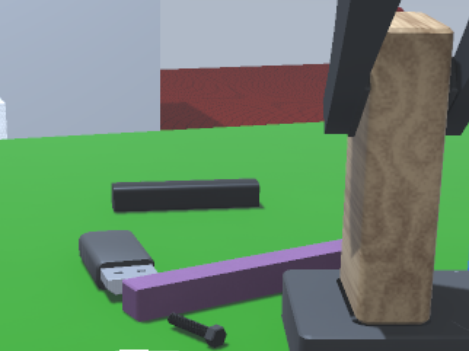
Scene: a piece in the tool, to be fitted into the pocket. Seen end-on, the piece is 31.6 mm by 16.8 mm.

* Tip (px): (382, 300)
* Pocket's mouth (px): (381, 299)
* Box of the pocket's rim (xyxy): [334, 276, 434, 326]
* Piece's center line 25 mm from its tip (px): (389, 197)
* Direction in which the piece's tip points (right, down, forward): [-0.03, 0.94, 0.33]
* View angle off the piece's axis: 69.5 degrees
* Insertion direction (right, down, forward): [-0.02, 0.94, 0.33]

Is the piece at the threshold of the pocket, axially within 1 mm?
Yes
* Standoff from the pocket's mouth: 0 mm
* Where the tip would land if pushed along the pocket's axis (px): (382, 300)
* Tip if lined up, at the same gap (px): (381, 299)

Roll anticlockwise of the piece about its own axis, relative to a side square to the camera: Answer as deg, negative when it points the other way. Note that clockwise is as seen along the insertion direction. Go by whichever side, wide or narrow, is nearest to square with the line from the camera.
11.3

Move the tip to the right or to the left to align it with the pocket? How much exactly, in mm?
0 mm
